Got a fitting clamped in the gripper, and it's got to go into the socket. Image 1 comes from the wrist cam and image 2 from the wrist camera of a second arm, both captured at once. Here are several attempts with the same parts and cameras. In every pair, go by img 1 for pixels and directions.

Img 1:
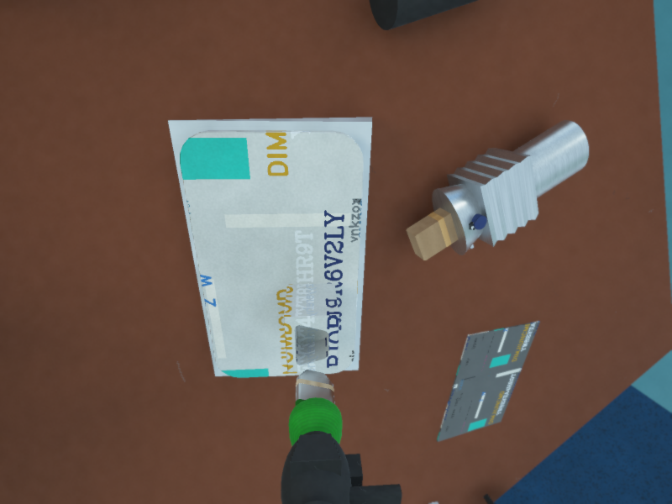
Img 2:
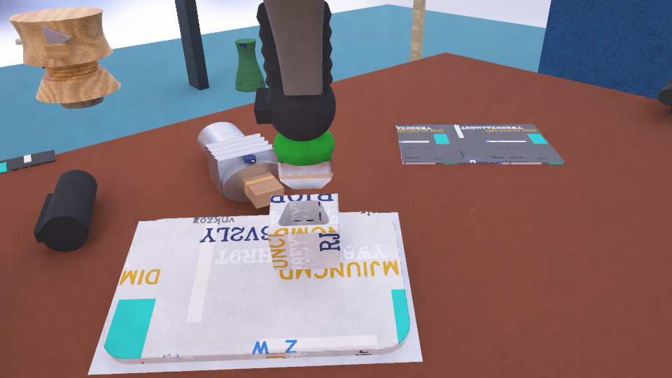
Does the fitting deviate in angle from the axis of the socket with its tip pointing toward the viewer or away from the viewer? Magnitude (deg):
0°
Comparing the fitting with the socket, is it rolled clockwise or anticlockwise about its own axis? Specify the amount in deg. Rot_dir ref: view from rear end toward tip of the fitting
0°
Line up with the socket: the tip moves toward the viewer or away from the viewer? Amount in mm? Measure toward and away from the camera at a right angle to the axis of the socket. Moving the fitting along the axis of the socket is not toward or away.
toward, 1.8 mm
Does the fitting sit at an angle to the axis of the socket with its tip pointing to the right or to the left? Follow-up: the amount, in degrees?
right, 1°
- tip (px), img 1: (315, 381)
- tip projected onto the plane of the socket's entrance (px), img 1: (314, 349)

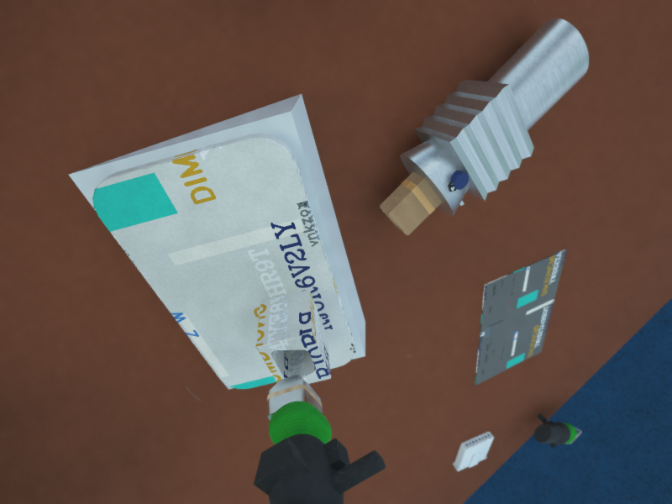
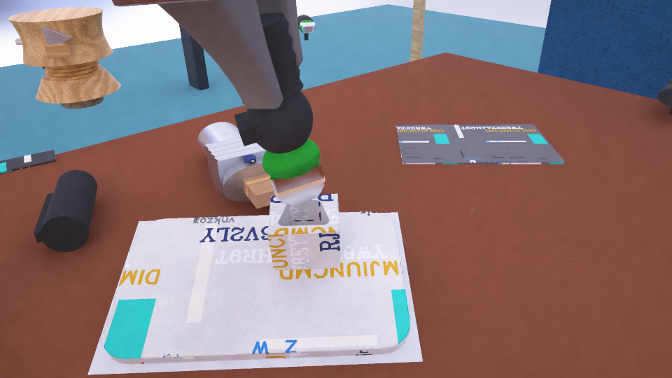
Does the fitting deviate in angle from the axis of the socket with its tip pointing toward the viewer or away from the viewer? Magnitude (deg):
away, 10°
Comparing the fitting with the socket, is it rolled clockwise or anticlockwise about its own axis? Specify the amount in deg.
anticlockwise, 16°
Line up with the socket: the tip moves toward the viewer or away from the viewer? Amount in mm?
away, 0.2 mm
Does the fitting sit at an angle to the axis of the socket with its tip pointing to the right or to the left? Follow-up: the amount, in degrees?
left, 4°
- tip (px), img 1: (296, 385)
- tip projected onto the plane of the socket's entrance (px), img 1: (296, 363)

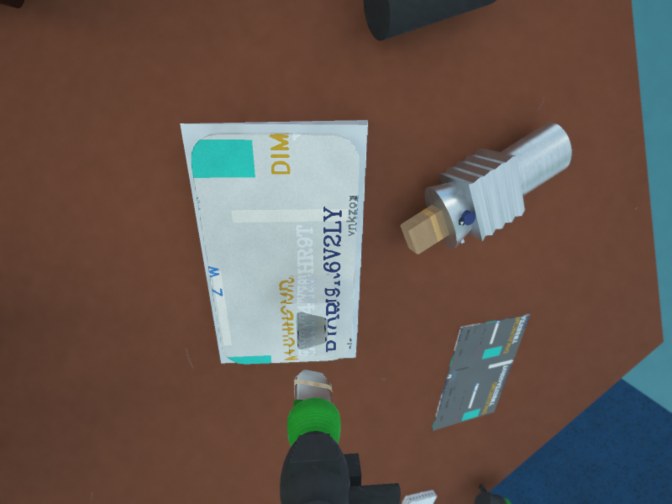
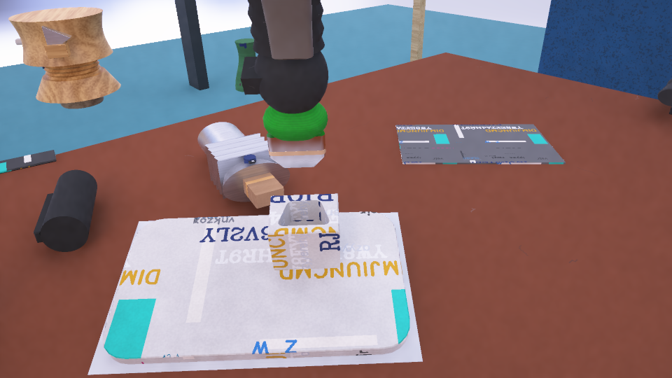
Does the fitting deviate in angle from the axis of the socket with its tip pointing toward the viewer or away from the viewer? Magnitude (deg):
0°
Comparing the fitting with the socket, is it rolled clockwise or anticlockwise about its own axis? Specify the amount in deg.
0°
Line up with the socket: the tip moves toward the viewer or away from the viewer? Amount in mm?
0.0 mm
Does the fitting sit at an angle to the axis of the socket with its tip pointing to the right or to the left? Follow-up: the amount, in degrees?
0°
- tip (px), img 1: (313, 381)
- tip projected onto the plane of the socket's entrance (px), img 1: (312, 331)
